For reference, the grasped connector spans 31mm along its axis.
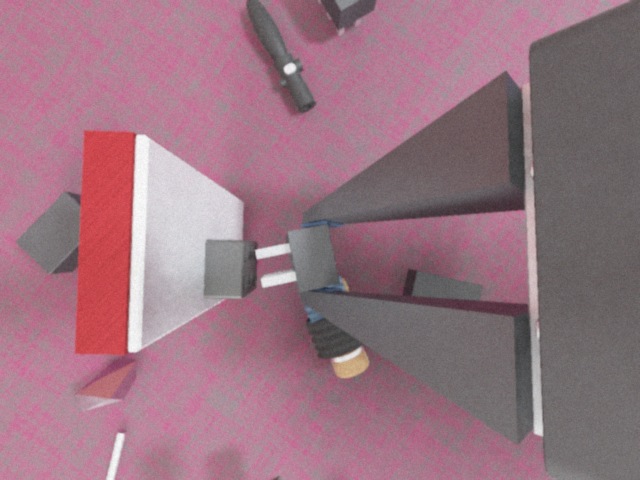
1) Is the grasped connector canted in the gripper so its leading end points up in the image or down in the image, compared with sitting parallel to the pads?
down
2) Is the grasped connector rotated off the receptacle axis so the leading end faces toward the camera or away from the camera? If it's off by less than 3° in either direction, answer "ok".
toward
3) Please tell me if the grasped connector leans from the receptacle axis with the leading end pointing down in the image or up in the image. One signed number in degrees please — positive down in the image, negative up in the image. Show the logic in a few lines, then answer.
Leading end at (261, 267)
30 mm back along its center line: (325, 254)
If it were straight, that would be at (327, 268)
The difference has a component of 14.7 px up in the image
At about 2.17 px/mm, that's 14.7 / 2.17 = 6.8 mm
Its rear end leans asin(6.8 / 30) = 13° that way, so its leading end points down in the image
Final answer: 13
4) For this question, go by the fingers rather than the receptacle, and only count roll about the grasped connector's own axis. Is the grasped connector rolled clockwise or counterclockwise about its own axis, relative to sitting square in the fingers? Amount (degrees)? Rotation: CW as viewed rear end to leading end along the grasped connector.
counterclockwise, 2°
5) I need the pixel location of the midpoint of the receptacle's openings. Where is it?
(250, 267)
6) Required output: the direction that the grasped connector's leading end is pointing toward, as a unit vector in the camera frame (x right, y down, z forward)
[-0.97, 0.19, -0.13]
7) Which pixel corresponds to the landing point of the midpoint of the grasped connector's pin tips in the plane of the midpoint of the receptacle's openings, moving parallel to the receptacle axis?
(250, 267)
